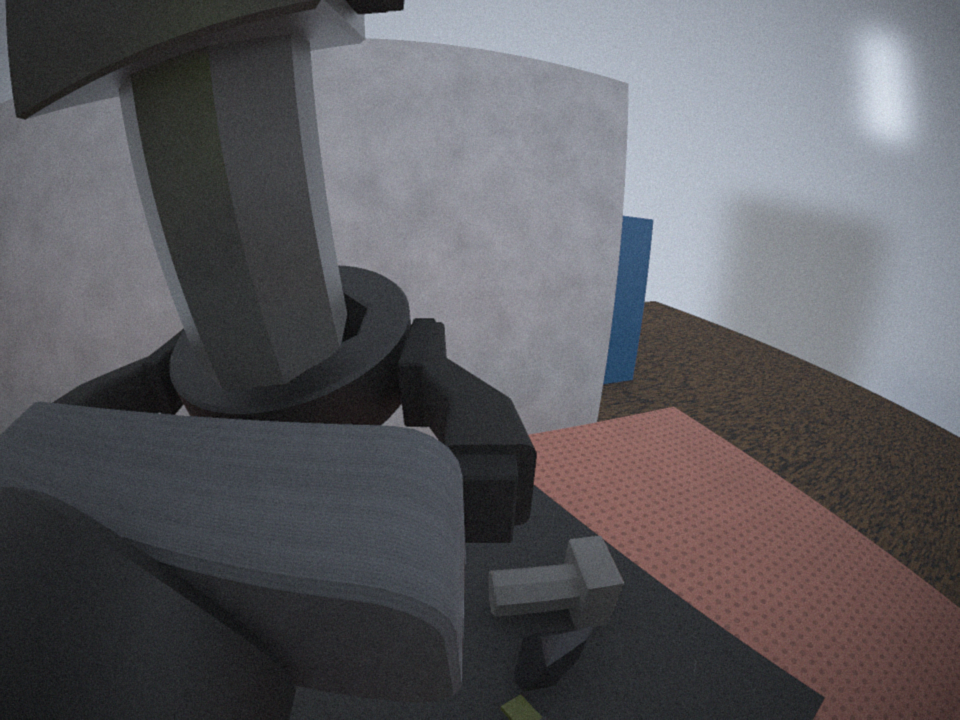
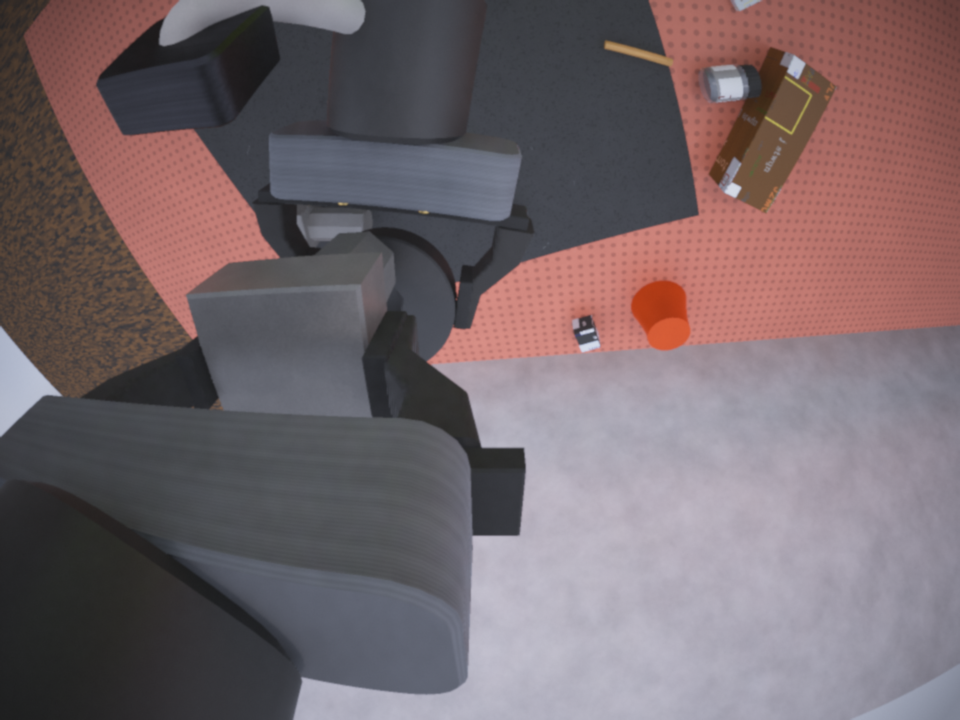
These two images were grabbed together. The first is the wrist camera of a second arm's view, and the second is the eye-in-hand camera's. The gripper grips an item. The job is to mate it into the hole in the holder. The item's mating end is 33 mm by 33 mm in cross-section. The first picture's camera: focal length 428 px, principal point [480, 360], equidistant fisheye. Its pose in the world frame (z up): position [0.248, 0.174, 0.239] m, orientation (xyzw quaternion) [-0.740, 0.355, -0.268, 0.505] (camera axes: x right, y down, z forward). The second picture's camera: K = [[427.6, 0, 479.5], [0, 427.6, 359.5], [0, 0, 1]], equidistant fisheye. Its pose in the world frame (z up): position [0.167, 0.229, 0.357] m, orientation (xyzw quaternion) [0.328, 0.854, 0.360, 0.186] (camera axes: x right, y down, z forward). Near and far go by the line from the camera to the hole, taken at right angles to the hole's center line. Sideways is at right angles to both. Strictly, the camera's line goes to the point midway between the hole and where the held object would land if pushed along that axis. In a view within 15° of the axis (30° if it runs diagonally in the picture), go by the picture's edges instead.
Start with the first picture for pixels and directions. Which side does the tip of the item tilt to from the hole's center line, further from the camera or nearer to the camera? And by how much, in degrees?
Nearer, 1°
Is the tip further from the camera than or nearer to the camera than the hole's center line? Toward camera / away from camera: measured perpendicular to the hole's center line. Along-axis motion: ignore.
Nearer
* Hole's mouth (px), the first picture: [304, 320]
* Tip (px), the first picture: [274, 342]
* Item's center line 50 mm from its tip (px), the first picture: [219, 111]
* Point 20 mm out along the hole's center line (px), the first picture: [288, 253]
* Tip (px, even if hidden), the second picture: [358, 267]
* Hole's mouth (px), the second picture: [366, 307]
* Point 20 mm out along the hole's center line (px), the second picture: [356, 326]
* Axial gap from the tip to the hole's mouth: 8.9 mm
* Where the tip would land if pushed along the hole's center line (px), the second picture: [363, 261]
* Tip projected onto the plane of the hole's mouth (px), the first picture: [284, 373]
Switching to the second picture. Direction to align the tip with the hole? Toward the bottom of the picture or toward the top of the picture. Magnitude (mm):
Down, 23.1 mm
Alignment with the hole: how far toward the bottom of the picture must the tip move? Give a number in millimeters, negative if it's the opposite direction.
23.1
